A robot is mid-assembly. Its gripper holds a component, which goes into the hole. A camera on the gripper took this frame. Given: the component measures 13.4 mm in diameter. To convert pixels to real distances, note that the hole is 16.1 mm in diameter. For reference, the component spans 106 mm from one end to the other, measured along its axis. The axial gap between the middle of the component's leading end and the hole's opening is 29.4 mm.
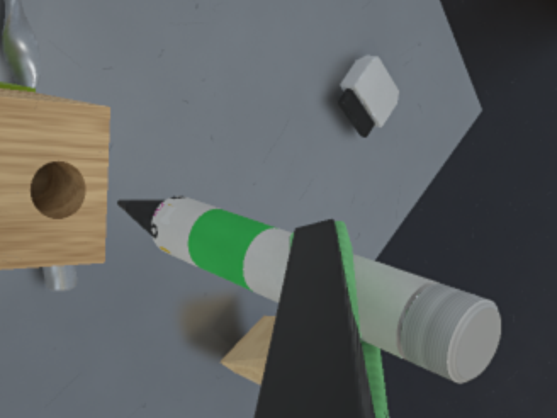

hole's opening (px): (58, 190)
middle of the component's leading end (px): (119, 202)
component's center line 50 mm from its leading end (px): (244, 251)
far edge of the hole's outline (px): (84, 200)
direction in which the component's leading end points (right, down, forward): [-0.68, -0.32, 0.66]
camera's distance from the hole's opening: 20.9 cm
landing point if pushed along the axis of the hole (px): (67, 183)
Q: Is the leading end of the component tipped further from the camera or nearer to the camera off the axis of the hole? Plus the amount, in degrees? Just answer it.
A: nearer, 1.3°
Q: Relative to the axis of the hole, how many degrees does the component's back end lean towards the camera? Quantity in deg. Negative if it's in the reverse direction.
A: -1.3
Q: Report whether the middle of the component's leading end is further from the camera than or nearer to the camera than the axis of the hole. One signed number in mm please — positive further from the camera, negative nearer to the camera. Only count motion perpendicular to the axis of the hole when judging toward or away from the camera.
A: +1.6
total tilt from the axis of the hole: 1.3°
